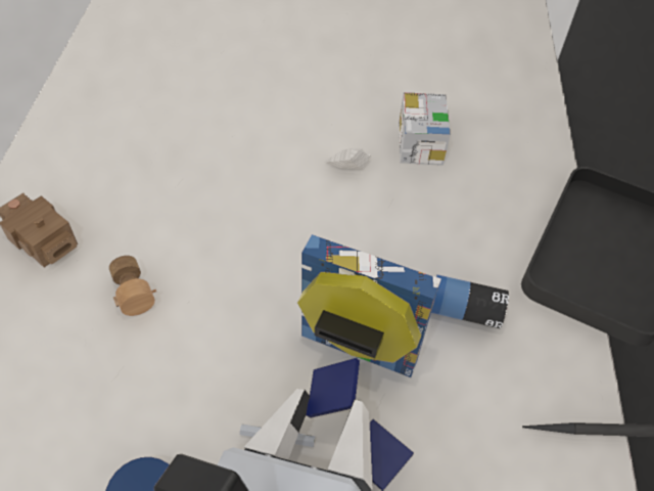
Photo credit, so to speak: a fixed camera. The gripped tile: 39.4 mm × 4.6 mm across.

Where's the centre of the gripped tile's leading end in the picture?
[336, 364]
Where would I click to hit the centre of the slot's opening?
[344, 342]
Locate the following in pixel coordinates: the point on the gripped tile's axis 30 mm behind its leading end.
[331, 403]
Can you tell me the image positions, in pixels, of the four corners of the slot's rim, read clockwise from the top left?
[318, 330], [371, 350], [370, 354], [318, 334]
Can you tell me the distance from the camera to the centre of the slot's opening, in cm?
48.8 cm
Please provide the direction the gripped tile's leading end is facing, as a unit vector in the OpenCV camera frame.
[0.13, -0.78, 0.62]
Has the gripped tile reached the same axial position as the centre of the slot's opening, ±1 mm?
no
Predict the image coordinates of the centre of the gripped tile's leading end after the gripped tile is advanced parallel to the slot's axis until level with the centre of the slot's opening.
[343, 348]
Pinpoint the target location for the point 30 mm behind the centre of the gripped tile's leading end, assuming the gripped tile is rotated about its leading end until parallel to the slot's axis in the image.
[319, 400]
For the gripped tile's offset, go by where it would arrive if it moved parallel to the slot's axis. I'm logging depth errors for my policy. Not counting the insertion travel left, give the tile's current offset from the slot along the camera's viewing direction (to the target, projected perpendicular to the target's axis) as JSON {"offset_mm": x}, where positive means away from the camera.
{"offset_mm": 9.6}
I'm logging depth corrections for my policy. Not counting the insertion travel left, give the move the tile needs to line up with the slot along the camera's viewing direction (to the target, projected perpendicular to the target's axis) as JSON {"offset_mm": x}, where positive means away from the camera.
{"offset_mm": -9.6}
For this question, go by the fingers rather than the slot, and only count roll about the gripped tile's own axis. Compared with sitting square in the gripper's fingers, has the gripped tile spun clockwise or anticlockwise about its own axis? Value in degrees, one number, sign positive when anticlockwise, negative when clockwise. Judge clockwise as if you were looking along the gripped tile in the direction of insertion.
18
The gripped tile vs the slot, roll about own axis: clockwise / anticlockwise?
anticlockwise
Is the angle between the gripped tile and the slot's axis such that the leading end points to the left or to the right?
left
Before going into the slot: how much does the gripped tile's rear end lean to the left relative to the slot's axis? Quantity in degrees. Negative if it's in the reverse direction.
-15
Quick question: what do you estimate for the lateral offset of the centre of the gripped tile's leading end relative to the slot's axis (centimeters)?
0.97 cm
